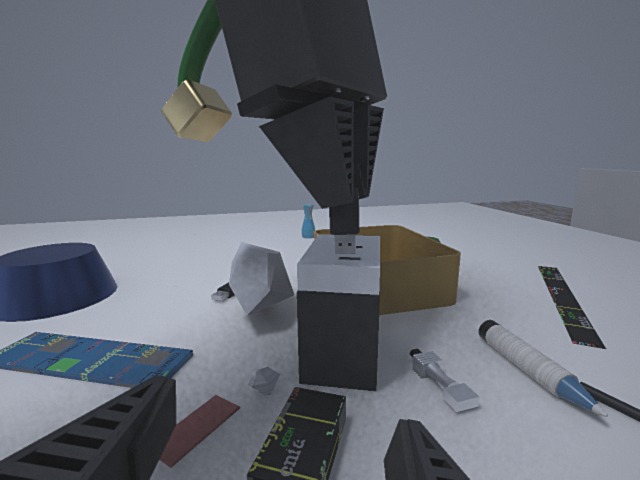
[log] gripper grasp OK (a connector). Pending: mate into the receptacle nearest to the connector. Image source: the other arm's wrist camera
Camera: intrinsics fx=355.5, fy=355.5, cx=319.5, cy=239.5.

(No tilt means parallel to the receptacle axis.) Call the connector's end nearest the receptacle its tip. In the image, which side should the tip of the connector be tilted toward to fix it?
Left
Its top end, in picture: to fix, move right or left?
right
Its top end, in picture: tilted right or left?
left
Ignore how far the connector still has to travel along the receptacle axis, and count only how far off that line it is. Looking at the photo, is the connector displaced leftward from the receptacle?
Yes
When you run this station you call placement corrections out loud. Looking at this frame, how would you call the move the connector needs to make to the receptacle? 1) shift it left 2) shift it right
2
